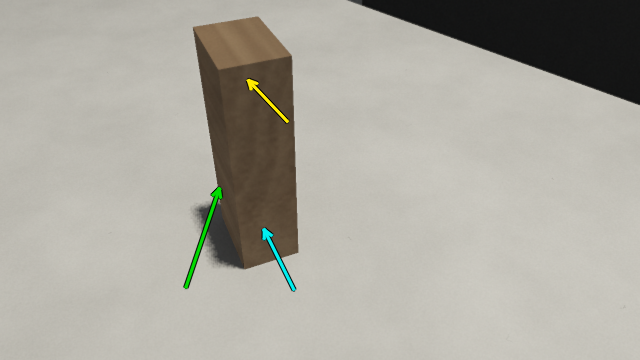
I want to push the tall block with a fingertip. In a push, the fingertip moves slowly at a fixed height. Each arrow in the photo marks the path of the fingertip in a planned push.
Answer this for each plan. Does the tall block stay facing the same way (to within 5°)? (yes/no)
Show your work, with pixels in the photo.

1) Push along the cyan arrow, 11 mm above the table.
Center of mass: (250, 151)
Path: (293, 289) to (264, 229)
The line of the push goes through the center of mass.
That leaves almost no lever to turn it.
Answer: yes
